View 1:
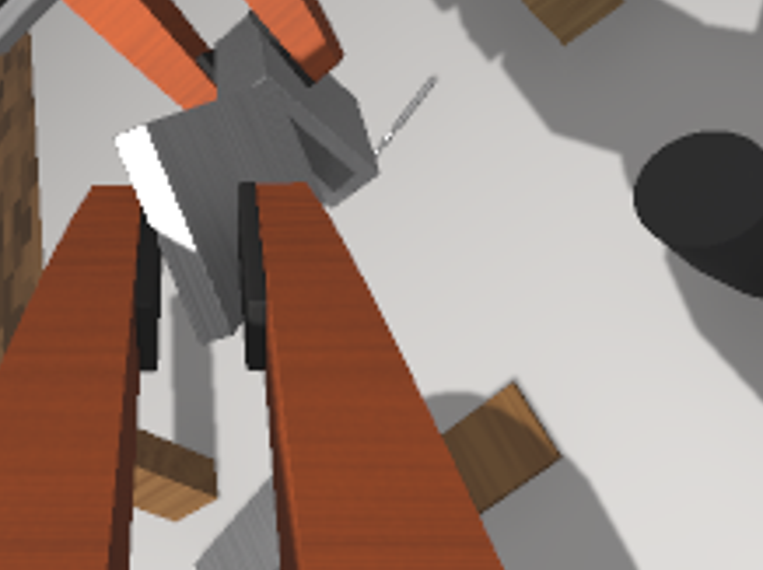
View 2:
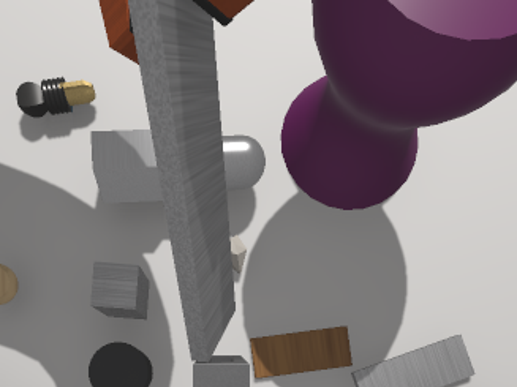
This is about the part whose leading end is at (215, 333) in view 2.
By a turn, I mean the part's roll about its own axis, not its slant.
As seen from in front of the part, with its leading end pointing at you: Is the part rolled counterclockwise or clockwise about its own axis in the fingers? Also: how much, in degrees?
Clockwise, 23°
